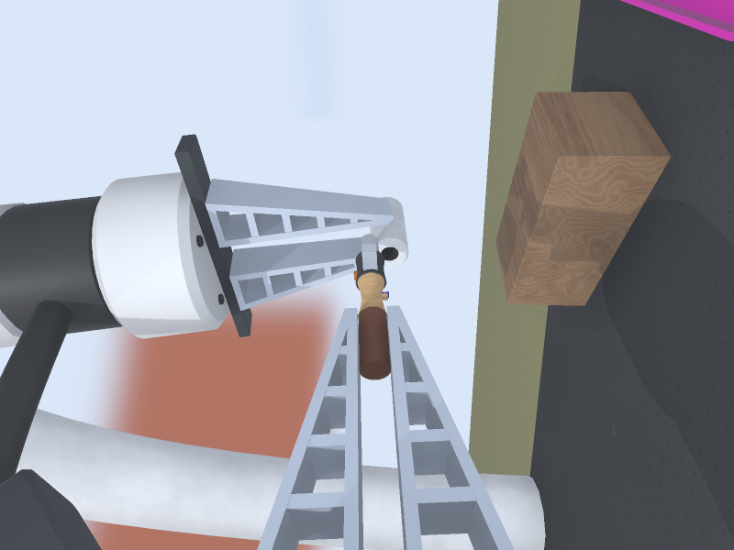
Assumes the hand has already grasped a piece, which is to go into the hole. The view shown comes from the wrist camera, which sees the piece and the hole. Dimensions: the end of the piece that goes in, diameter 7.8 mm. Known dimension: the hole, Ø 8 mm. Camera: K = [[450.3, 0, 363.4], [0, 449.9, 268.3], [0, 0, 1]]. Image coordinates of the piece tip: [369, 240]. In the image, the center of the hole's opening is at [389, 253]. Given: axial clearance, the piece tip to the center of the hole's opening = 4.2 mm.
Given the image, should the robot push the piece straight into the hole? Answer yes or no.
No. Move the piece 0.009 m to the right and 0.011 m away from the viewer. Then slide it straight in.
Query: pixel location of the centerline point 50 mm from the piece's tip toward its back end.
[373, 329]
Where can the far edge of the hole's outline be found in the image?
[389, 260]
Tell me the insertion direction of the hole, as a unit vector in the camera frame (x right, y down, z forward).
[-0.01, -0.65, 0.76]
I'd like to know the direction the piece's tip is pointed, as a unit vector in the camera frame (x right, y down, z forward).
[-0.02, -0.65, 0.76]
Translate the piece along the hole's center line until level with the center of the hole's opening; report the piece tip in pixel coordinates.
[369, 235]
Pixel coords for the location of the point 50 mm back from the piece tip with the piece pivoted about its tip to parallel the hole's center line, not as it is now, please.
[371, 329]
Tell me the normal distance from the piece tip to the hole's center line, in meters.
0.014 m
